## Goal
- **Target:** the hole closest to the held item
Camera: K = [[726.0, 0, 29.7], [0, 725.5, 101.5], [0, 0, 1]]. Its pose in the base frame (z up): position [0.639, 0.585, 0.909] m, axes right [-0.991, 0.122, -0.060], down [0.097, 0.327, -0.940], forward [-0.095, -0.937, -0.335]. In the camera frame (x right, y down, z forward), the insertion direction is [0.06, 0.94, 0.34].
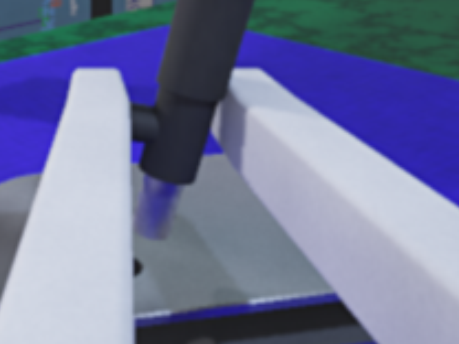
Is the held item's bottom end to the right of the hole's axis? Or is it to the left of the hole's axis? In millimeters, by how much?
6.2 mm right
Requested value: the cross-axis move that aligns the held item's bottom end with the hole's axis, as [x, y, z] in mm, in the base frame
[5.4, -4.0, 0.0]
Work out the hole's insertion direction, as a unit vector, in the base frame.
[0.00, 0.00, -1.00]
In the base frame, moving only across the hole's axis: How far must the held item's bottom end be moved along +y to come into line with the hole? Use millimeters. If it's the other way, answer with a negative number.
-4.0
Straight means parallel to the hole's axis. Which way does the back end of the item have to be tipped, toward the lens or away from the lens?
Toward the lens
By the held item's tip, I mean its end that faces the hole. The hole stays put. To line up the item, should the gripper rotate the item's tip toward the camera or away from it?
Rotate the tip 3° away from the camera.
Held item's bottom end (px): (149, 230)
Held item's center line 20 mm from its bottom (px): (174, 144)
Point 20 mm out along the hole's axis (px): (119, 185)
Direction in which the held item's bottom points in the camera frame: [-0.20, 0.93, 0.31]
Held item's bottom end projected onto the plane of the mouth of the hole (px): (150, 274)
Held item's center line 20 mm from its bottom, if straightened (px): (149, 143)
